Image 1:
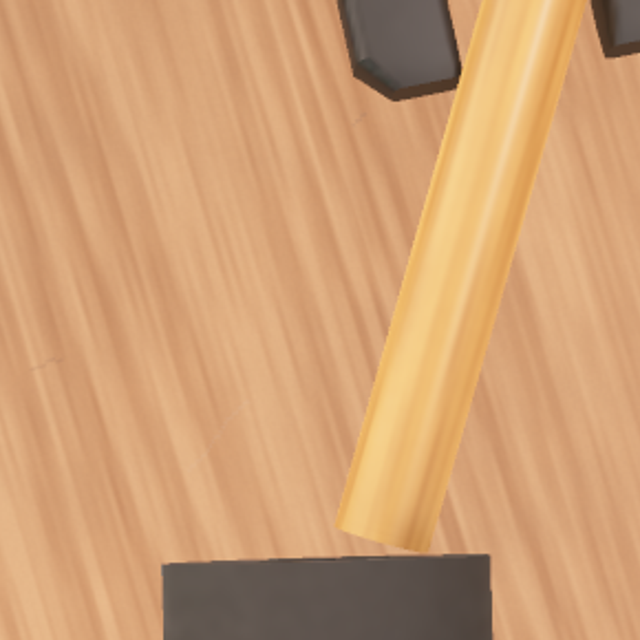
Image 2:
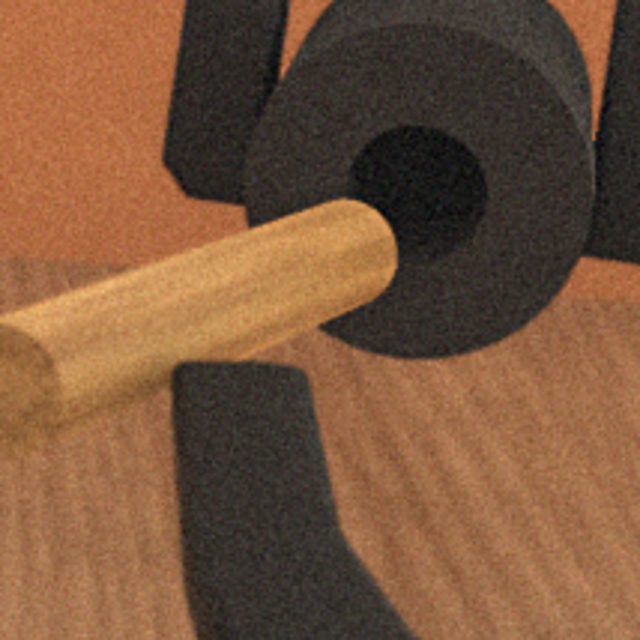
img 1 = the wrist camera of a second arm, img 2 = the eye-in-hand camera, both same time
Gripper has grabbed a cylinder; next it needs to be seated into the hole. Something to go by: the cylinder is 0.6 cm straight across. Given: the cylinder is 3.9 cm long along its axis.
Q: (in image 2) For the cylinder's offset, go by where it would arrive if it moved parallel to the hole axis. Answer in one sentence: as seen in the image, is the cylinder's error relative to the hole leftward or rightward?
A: Its error is leftward.
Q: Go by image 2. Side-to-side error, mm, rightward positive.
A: -2.7 mm
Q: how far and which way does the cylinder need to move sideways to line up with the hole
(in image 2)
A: 2.7 mm right
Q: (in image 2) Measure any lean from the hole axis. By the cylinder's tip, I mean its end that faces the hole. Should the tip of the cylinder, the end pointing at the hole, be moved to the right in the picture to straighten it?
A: No
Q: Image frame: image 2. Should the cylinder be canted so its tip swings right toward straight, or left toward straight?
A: Left
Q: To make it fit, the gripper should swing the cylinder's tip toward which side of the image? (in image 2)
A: Left
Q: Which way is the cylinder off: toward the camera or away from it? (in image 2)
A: Away from the camera, 4.0 mm.
